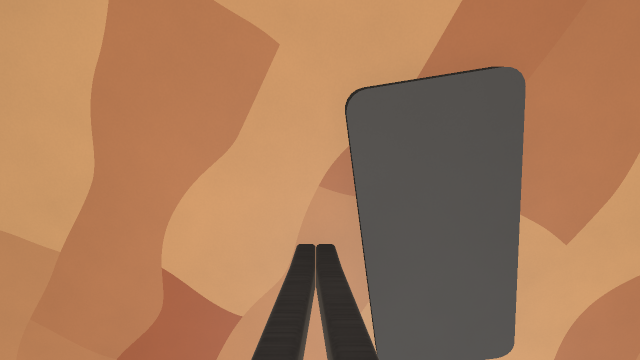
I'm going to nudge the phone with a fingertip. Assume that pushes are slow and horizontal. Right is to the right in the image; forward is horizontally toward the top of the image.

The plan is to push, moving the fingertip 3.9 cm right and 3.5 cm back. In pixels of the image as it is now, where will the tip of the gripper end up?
(394, 317)

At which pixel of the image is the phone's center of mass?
(437, 238)

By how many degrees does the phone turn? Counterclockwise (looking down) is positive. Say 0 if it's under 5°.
15
